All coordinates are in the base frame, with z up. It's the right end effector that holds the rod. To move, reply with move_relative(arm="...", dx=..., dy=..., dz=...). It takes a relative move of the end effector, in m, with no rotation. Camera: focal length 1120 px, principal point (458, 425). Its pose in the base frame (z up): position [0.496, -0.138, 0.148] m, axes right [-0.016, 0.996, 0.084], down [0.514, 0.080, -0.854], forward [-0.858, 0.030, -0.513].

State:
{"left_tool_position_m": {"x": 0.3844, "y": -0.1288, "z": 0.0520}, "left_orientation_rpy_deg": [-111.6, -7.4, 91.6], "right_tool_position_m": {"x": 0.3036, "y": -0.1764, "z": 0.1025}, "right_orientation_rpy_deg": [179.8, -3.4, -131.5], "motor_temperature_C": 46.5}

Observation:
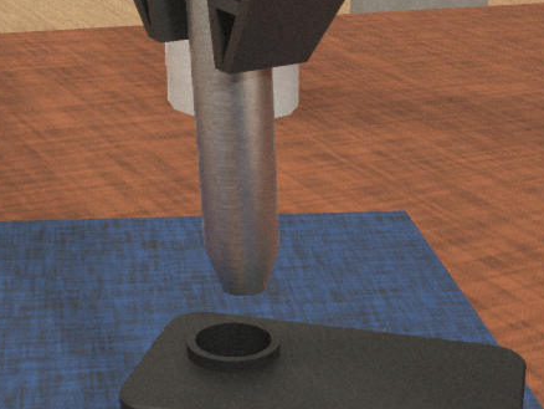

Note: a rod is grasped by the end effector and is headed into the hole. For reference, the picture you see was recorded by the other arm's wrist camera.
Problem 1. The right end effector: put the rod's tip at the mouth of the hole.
move_relative(arm="right", dx=0.0029, dy=-0.0017, dz=-0.0094)

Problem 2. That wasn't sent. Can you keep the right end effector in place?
move_relative(arm="right", dx=0.0000, dy=0.0000, dz=0.0000)
